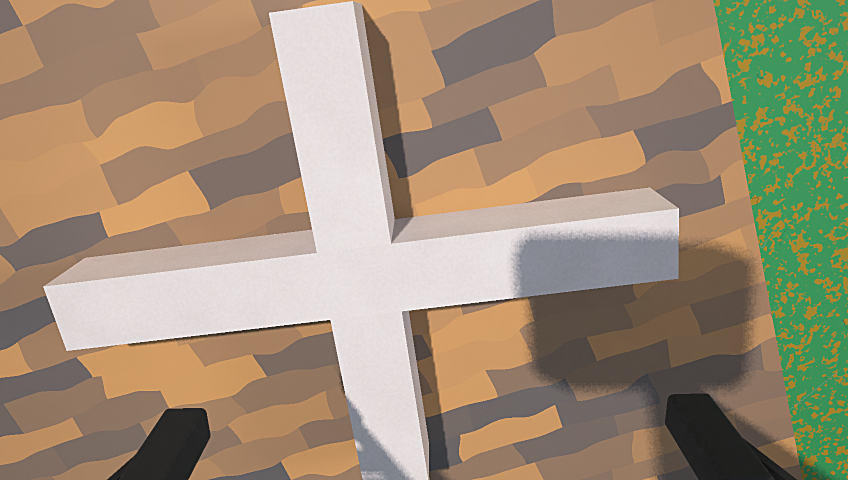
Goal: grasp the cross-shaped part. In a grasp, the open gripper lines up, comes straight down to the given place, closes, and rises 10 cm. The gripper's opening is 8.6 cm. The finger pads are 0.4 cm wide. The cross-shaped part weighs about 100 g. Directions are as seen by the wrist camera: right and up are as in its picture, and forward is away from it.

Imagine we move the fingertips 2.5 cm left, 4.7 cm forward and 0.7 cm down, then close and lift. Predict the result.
The fingers miss it, and close on air.

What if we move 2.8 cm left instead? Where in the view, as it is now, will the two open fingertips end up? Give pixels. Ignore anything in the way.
(61, 422) and (515, 409)

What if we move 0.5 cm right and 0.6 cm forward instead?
(243, 412) and (675, 400)

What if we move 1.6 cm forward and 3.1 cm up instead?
(235, 254) and (636, 242)

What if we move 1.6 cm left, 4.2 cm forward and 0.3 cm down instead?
(203, 386) and (536, 376)

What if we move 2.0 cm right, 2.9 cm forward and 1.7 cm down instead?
(336, 456) and (701, 446)
